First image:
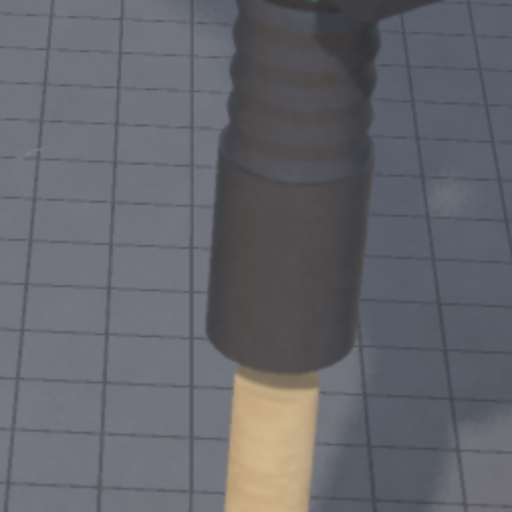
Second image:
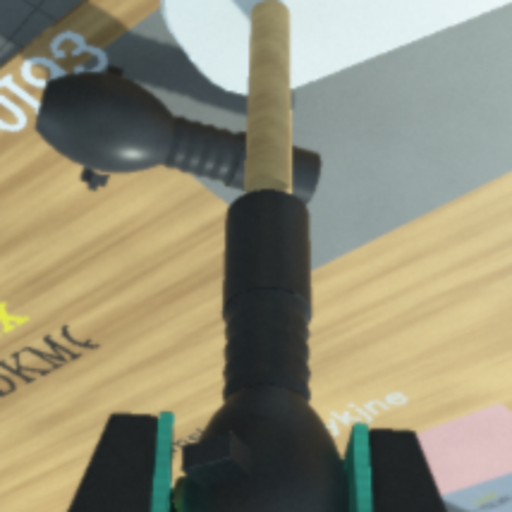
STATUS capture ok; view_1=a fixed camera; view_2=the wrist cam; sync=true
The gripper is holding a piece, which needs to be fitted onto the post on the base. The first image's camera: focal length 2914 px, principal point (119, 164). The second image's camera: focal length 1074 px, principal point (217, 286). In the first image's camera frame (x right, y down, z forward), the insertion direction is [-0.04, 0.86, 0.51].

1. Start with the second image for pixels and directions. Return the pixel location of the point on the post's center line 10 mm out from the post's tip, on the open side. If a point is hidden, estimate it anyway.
(267, 249)

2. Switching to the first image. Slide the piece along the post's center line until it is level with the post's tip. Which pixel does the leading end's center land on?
(276, 378)

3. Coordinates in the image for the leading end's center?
(280, 333)

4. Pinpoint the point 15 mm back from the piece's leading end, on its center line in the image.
(295, 165)

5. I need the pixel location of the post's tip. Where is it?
(277, 378)

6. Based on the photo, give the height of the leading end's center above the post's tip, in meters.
0.0041 m

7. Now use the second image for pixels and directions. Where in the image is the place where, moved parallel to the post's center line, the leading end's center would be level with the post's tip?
(267, 194)

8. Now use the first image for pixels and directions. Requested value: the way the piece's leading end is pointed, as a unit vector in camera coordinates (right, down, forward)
[-0.04, 0.86, 0.51]

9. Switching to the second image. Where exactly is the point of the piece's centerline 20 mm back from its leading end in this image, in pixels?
(266, 335)

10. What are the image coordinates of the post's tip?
(268, 194)

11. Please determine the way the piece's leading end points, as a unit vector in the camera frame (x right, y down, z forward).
[0.03, -0.79, 0.62]

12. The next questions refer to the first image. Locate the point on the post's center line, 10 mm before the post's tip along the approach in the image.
(286, 269)

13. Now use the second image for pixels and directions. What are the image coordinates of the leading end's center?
(267, 216)
